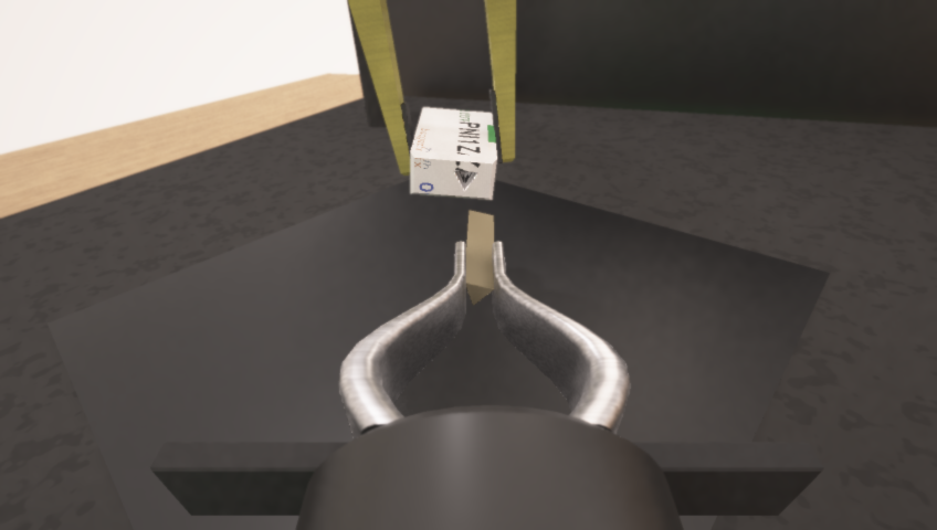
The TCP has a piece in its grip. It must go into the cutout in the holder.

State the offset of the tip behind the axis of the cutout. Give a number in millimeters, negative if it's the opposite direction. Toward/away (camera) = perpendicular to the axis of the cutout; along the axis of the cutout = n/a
+3
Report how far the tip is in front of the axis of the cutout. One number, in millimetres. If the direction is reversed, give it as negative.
-3
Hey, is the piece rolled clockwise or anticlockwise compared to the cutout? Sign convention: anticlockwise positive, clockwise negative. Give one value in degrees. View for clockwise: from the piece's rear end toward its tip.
-9
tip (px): (479, 218)
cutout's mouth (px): (465, 178)
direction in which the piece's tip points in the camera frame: [0.03, -0.58, 0.81]
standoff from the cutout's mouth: 27 mm
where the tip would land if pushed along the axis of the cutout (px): (479, 185)
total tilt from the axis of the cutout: 2°
